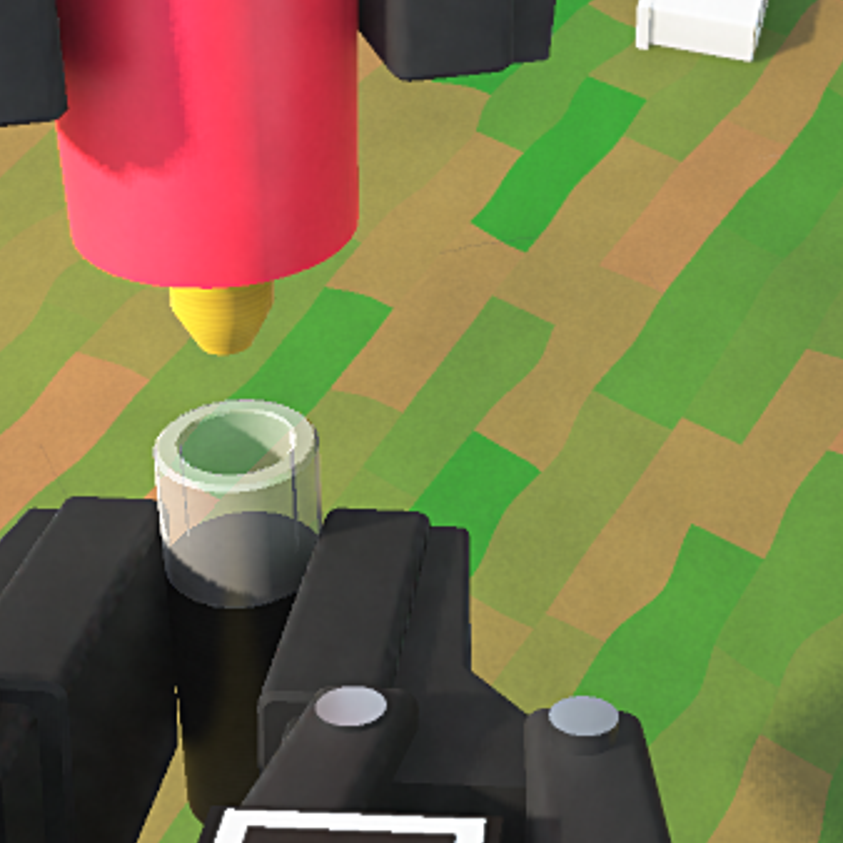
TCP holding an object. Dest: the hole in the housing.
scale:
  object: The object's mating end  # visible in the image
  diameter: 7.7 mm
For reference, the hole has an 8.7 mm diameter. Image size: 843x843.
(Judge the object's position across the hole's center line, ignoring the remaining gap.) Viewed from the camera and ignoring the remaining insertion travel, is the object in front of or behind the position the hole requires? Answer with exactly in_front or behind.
behind
